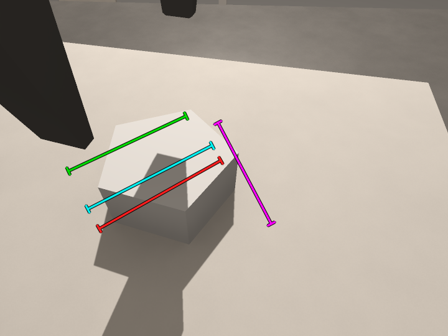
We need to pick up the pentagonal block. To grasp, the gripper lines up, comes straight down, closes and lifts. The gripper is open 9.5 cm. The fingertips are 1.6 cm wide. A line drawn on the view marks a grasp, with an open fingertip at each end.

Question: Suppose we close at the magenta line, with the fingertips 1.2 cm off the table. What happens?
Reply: It slips out as the fingers close.
